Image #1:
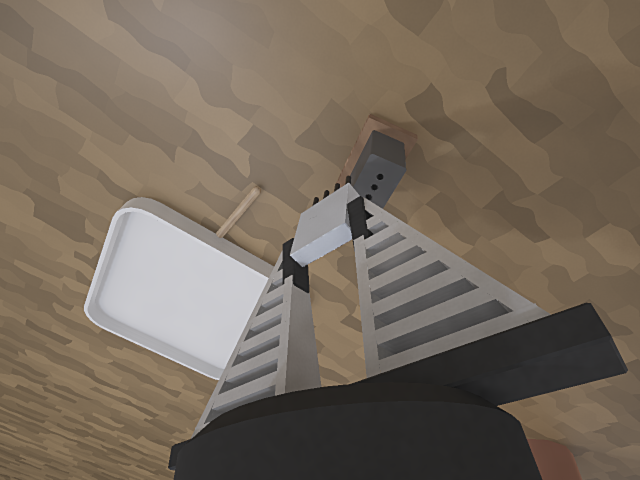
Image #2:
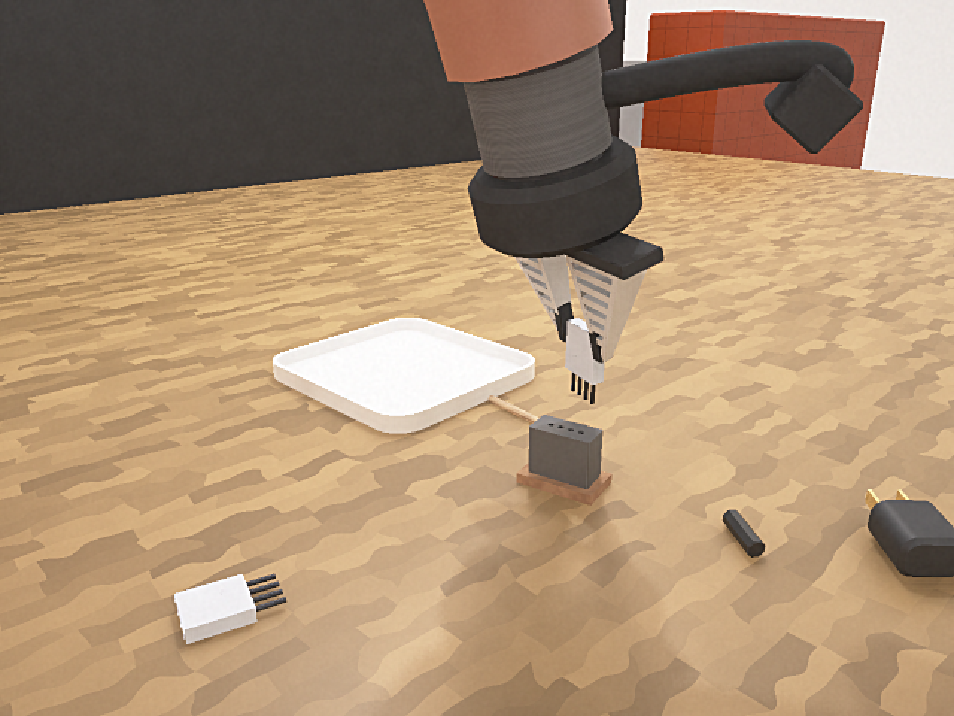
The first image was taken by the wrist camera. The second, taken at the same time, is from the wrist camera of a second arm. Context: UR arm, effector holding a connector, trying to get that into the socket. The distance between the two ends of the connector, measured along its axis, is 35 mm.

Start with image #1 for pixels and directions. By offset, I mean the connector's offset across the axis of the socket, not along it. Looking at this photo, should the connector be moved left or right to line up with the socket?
It should be moved right.
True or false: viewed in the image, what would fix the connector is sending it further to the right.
True
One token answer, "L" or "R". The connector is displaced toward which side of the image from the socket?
L
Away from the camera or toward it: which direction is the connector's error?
Toward the camera.
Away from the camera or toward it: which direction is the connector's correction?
Away from the camera.
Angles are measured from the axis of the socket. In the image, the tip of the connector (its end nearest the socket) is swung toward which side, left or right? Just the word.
left
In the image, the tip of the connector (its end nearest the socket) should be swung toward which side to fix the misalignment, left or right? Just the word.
right
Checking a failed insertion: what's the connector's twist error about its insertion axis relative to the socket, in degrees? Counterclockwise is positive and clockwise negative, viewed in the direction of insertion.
-29°
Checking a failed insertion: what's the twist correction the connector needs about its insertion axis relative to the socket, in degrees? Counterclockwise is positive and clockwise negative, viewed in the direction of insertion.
29°
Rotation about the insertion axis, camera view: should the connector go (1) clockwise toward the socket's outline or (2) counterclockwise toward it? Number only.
2
